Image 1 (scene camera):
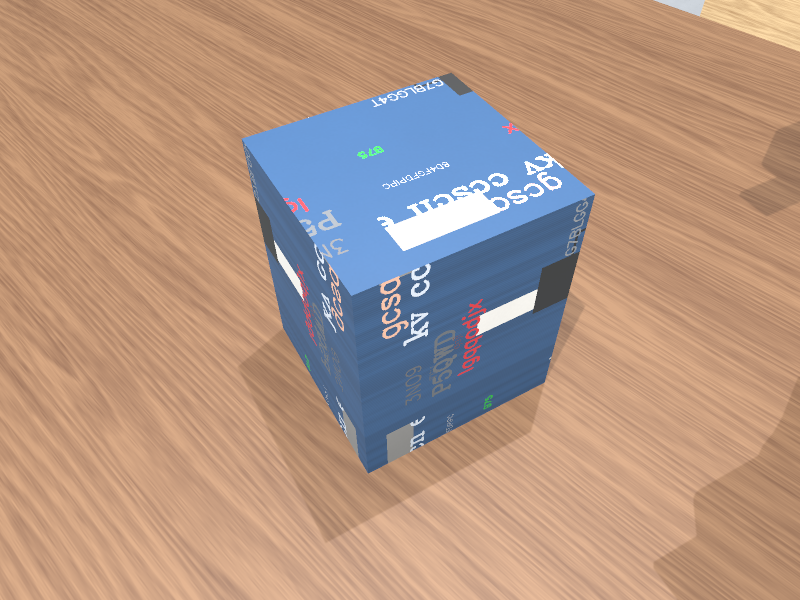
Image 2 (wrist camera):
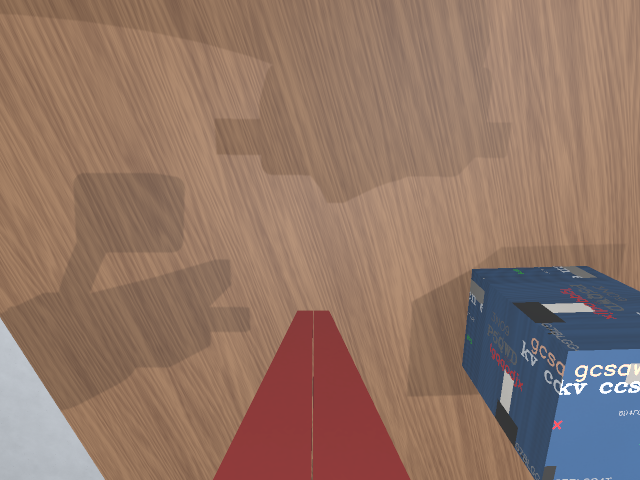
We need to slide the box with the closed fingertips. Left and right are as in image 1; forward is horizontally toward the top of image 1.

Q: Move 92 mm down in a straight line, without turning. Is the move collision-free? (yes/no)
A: yes
